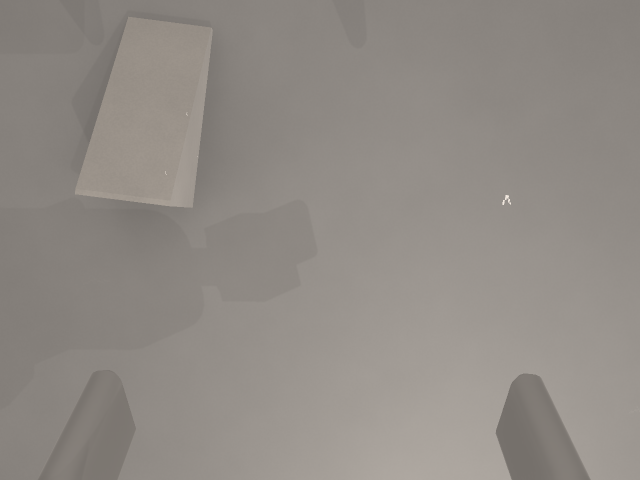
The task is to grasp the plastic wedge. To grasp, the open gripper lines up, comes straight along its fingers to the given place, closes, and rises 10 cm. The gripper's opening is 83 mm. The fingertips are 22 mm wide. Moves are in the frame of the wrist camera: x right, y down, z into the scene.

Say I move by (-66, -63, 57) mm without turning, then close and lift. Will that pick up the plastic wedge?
No

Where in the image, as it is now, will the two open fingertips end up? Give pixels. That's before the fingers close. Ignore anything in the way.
(1, 159) and (244, 162)
